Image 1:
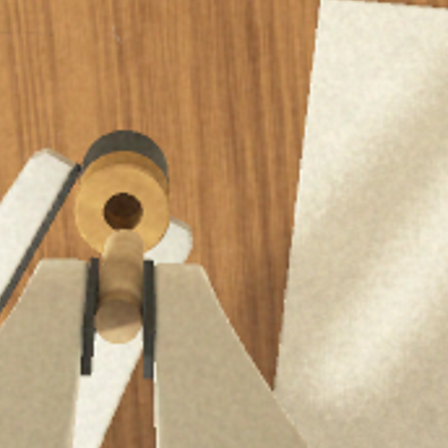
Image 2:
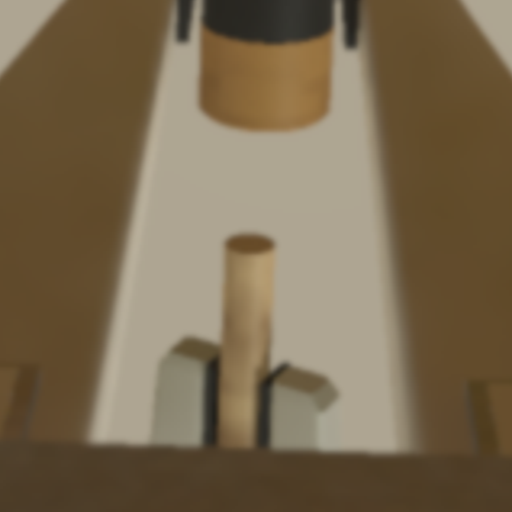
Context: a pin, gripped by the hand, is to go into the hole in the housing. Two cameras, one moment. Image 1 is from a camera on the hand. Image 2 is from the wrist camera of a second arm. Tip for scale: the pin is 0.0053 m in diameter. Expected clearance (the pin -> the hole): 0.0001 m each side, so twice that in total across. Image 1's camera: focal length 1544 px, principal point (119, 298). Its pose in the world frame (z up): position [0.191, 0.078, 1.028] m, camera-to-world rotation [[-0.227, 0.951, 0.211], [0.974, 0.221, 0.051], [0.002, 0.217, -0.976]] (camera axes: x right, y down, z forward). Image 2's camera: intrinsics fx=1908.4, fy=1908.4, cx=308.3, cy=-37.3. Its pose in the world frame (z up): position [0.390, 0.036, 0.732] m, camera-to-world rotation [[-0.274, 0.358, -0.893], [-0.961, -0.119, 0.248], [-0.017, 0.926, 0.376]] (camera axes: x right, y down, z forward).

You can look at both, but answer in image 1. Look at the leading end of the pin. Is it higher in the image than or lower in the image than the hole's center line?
Lower
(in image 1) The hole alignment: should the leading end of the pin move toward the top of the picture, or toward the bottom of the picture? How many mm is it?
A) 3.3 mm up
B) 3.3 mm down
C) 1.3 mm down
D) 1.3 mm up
D
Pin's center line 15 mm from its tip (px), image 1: (121, 285)
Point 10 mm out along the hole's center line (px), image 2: (260, 198)
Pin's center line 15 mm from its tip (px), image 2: (244, 375)
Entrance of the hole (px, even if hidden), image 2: (264, 108)
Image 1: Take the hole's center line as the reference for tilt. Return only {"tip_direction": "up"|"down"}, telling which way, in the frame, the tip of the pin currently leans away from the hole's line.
{"tip_direction": "up"}
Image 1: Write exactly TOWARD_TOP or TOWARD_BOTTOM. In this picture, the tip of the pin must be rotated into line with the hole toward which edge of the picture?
TOWARD_BOTTOM
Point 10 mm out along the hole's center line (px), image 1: (122, 230)
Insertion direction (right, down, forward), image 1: [0.01, -0.29, 0.96]
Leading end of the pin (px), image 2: (249, 243)
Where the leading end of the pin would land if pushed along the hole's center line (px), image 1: (125, 221)
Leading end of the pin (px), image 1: (124, 249)
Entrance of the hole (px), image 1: (123, 212)
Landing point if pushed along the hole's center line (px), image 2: (254, 111)
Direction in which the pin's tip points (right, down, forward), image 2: [0.04, -0.96, -0.27]
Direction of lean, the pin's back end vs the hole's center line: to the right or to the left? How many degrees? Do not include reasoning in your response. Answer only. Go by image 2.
0.0°
